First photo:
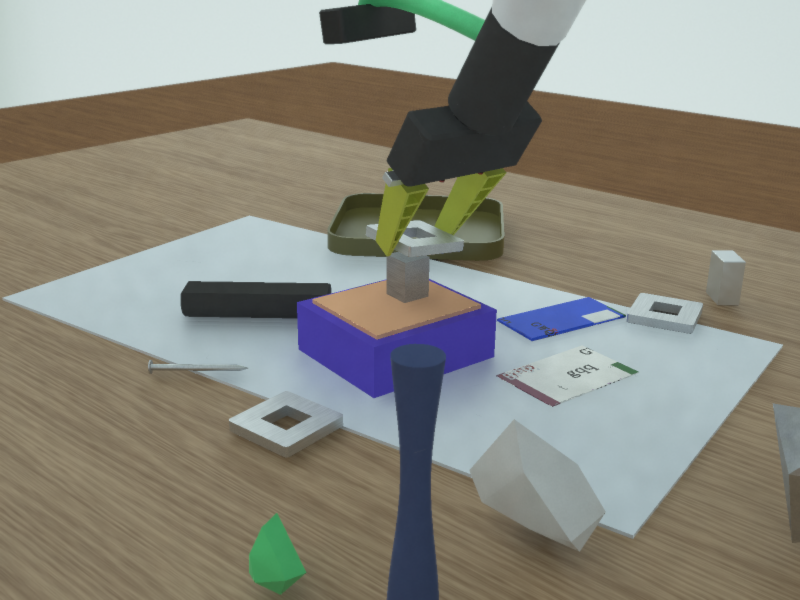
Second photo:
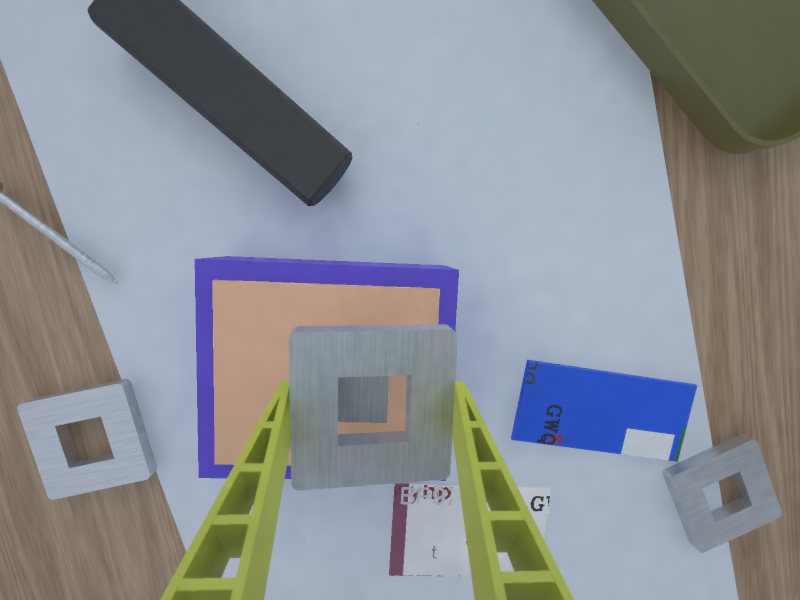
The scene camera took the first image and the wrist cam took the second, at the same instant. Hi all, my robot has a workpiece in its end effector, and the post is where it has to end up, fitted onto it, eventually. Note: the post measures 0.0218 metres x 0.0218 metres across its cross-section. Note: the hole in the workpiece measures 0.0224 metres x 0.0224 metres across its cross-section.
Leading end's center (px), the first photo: [413, 242]
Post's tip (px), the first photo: [408, 255]
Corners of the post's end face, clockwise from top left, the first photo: [386, 254], [410, 248], [429, 256], [405, 262]
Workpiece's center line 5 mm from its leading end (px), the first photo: [414, 236]
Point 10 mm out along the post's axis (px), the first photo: [408, 242]
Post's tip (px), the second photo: [356, 392]
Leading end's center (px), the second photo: [372, 400]
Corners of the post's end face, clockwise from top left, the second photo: [325, 360], [389, 362], [386, 423], [324, 421]
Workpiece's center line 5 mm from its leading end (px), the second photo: [373, 407]
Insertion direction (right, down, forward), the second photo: [-0.06, -0.13, 0.99]
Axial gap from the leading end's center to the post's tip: 8.4 mm
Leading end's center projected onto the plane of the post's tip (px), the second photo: [372, 391]
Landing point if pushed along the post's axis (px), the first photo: [413, 254]
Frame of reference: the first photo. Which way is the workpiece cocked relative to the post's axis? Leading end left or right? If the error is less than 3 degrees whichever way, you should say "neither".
Left
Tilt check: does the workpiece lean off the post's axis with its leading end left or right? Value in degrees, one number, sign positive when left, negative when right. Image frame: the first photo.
6.8
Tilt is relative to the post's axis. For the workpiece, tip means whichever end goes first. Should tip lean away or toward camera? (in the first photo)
away
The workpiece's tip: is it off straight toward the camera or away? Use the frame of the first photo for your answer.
Toward, by 1.9°.
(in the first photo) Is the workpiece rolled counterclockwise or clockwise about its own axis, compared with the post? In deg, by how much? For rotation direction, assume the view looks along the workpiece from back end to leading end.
Counterclockwise, 1.2 degrees
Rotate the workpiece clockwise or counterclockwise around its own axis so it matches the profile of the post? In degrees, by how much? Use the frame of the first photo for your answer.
Clockwise, 1.2 degrees
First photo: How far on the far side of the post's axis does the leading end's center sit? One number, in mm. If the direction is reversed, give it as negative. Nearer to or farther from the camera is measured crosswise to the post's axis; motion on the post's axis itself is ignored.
3.6
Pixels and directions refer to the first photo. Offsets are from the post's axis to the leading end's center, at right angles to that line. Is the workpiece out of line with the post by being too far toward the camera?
No
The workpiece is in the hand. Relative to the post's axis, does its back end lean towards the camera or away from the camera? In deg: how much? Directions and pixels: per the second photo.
Away, 2.5 degrees
